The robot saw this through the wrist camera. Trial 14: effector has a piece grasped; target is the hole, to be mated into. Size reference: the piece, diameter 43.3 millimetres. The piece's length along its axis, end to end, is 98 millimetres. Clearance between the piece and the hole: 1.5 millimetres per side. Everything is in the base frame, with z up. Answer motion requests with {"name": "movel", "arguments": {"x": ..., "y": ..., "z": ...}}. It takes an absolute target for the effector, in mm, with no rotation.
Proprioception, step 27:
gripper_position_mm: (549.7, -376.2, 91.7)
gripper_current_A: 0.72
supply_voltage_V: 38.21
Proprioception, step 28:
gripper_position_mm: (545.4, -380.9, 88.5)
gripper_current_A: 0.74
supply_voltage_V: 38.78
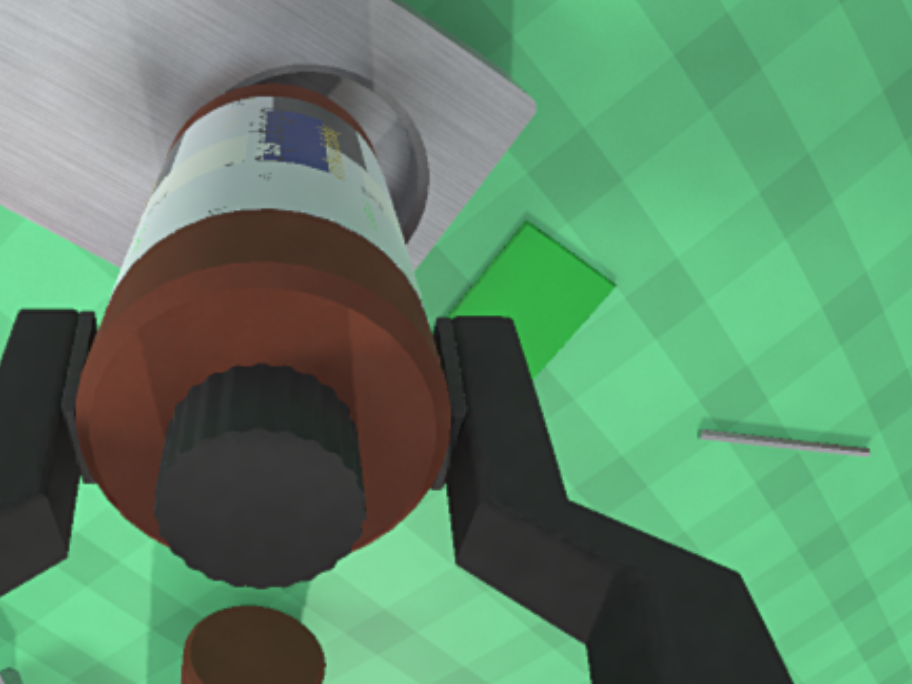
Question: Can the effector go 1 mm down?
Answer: {"name": "movel", "arguments": {"x": 545.4, "y": -380.9, "z": 87.5}}
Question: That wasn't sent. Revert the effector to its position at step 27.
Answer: {"name": "movel", "arguments": {"x": 549.7, "y": -376.2, "z": 91.7}}
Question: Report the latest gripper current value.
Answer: 0.74 A
